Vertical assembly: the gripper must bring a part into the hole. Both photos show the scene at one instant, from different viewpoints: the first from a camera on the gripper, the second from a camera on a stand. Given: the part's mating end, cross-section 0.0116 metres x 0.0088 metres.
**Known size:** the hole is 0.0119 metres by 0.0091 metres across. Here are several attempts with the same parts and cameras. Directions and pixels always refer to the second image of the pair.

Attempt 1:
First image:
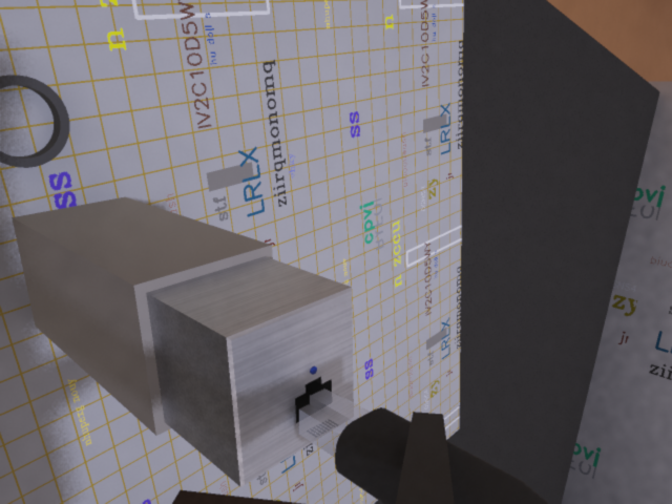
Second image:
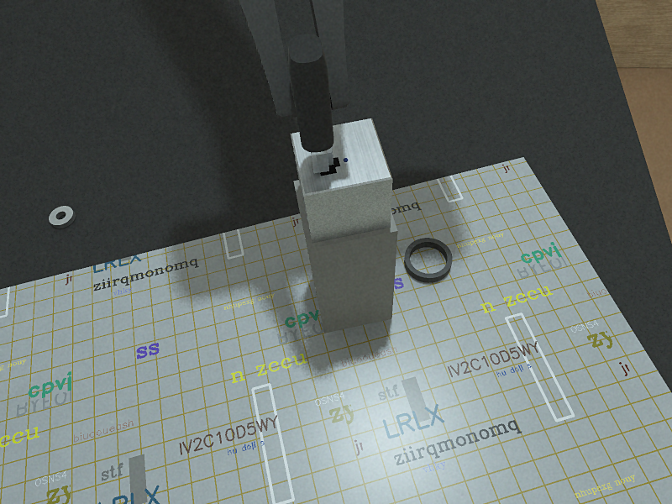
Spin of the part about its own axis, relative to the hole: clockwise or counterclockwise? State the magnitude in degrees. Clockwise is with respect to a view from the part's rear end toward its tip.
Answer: Clockwise, 4 deg
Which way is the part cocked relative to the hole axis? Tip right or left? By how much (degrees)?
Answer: 0 deg
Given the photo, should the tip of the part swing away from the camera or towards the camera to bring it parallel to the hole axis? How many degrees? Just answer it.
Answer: 0 deg
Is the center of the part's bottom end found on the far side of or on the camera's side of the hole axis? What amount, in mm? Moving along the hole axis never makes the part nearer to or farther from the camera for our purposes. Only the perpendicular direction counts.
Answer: Far side, 0.3 mm
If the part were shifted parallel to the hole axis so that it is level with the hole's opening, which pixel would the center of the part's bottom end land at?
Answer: [320, 164]
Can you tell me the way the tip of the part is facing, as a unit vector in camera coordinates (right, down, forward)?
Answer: [0.06, 0.53, 0.85]

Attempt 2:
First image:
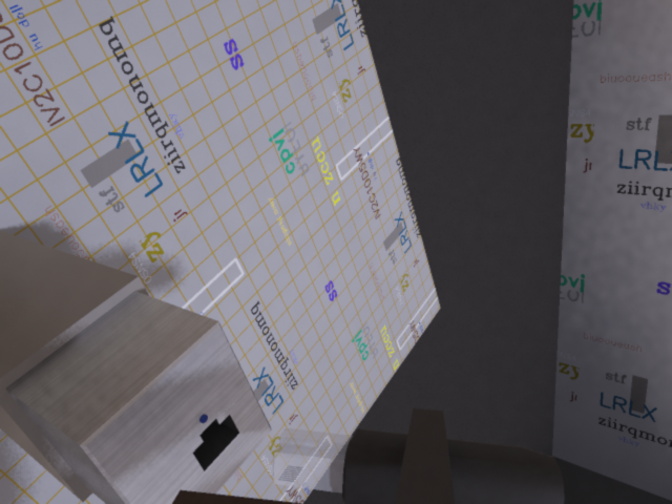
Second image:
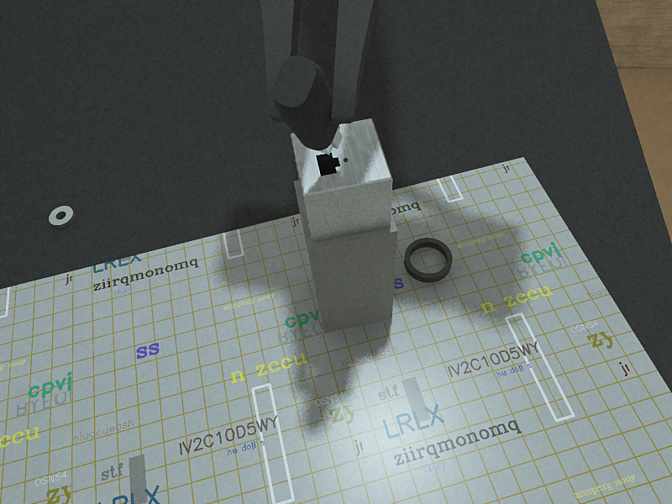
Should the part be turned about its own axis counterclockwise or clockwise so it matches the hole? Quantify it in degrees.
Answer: Counterclockwise, 36 deg
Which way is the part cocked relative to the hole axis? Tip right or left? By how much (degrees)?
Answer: Right, 8 deg
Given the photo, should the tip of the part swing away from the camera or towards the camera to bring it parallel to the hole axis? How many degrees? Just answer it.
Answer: Towards, 27 deg
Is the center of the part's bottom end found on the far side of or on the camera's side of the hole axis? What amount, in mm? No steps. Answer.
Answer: Camera's side, 3.5 mm
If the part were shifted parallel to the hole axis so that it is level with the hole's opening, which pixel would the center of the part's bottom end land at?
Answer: [330, 169]
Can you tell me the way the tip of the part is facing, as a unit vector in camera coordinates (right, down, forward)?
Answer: [0.16, 0.07, 0.99]

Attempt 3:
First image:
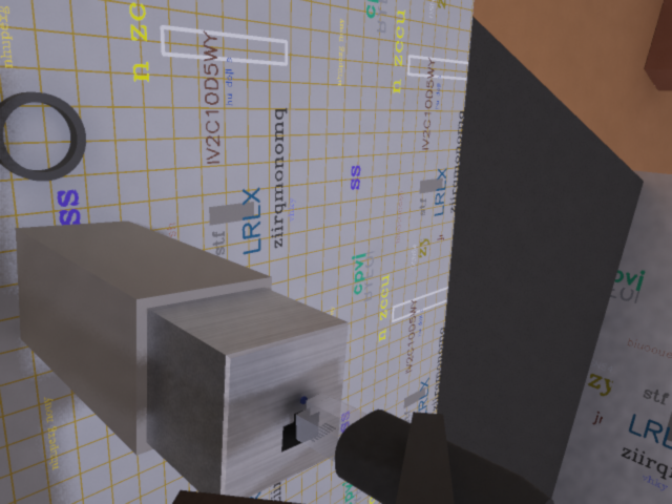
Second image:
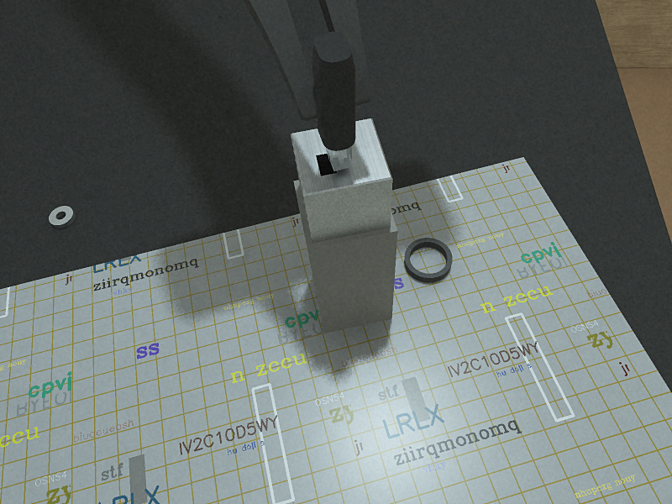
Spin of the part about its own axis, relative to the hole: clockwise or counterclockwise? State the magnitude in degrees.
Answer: Counterclockwise, 6 deg
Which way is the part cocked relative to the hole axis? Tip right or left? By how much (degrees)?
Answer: Left, 2 deg
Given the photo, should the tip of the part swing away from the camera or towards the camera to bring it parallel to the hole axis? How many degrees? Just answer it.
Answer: Towards, 2 deg
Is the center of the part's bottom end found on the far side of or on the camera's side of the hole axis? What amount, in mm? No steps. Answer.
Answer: Camera's side, 0.7 mm
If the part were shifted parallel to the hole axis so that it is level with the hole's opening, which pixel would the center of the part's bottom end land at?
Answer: [337, 164]
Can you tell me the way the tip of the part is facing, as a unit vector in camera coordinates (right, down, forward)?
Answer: [0.03, 0.50, 0.86]
